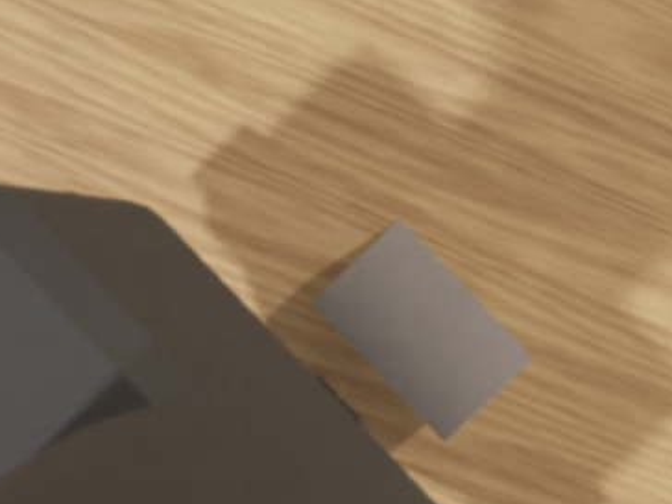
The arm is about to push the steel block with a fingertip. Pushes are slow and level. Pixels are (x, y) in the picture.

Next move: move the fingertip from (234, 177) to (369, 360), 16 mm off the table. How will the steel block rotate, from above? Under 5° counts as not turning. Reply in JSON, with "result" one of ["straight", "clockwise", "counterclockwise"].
{"result": "counterclockwise"}
